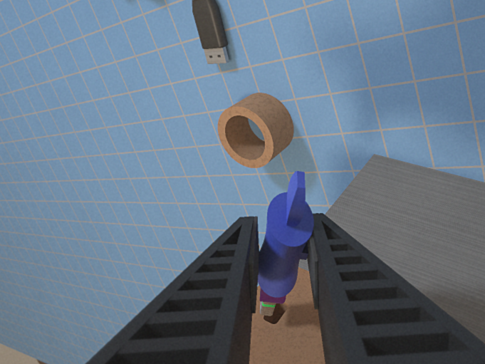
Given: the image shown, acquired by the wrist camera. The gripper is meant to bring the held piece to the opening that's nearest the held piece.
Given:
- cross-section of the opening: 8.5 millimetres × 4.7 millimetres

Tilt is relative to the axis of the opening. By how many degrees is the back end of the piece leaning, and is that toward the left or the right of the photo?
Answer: 12°, toward the right.
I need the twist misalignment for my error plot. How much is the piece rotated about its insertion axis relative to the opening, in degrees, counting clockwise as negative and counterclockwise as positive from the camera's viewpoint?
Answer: 31°
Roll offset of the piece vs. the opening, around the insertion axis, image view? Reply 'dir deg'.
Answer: ccw 31
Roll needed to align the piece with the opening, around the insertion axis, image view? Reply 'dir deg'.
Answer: cw 31
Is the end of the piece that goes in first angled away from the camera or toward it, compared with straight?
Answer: away
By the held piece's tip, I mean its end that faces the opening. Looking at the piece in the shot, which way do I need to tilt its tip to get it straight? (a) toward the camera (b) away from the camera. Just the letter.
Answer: a
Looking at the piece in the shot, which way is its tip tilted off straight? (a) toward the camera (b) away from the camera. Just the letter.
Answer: b
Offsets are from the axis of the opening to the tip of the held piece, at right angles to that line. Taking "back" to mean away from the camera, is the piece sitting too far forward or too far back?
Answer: too far forward
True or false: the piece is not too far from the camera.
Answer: True
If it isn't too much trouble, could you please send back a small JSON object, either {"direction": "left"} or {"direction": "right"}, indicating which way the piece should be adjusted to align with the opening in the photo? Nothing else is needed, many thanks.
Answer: {"direction": "right"}
